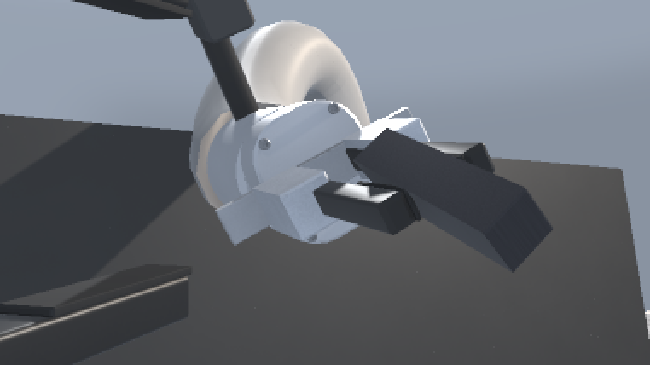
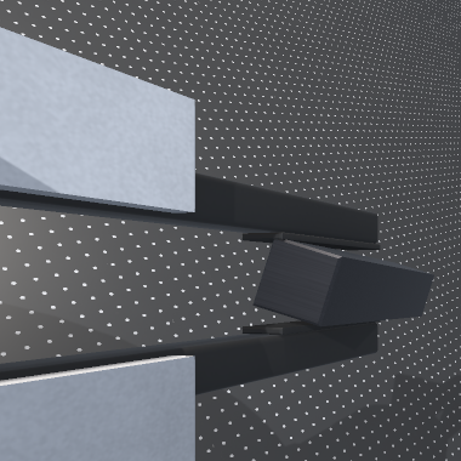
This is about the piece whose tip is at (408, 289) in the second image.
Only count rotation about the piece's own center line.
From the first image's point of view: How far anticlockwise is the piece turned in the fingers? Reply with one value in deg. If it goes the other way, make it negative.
17

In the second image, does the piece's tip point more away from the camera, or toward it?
away
